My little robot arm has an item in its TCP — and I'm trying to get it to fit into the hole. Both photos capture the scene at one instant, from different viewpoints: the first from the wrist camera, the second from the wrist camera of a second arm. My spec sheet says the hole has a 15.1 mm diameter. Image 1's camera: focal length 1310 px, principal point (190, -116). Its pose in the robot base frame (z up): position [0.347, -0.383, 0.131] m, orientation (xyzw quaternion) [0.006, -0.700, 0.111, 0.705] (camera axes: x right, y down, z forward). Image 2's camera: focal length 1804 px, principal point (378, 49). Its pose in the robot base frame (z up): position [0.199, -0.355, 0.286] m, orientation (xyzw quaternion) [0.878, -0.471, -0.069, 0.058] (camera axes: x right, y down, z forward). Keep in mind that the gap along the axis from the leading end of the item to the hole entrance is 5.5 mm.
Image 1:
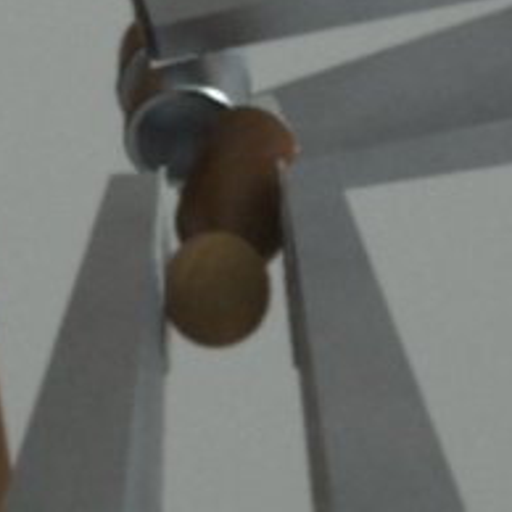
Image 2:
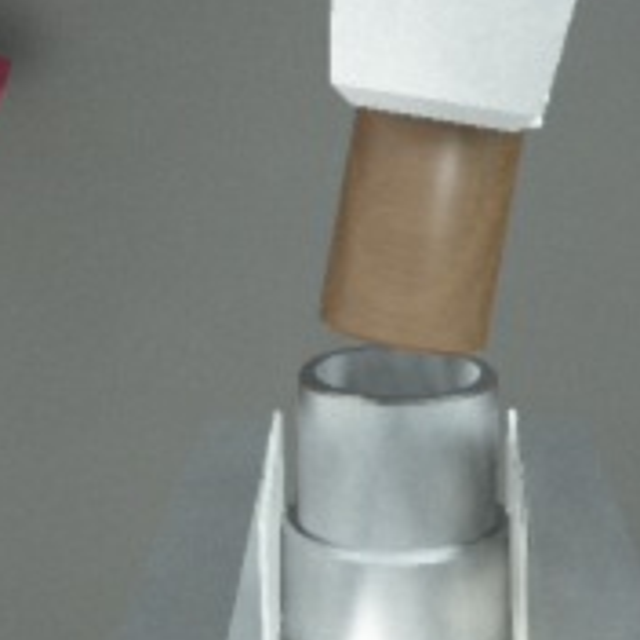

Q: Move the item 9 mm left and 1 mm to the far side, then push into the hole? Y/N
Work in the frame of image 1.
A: No. Swing the item's rear end 8 degrees right and 9 degrees to the far side, pivoting on its leading end. Then make that move, and push it straight in.
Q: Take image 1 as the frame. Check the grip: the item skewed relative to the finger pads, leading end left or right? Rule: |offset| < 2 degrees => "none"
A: Right
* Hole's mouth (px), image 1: (184, 139)
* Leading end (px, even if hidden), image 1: (246, 150)
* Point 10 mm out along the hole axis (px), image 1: (185, 180)
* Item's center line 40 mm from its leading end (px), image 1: (212, 306)
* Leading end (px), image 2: (399, 337)
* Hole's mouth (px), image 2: (397, 370)
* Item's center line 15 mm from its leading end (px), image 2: (431, 164)
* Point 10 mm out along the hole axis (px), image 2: (398, 262)
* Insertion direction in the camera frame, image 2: [-0.01, 0.99, 0.11]
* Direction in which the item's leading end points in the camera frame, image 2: [-0.18, 0.98, -0.02]
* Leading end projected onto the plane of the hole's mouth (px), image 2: (399, 400)
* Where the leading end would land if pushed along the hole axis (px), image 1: (244, 128)
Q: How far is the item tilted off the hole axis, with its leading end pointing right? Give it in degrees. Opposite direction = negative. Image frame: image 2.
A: -10
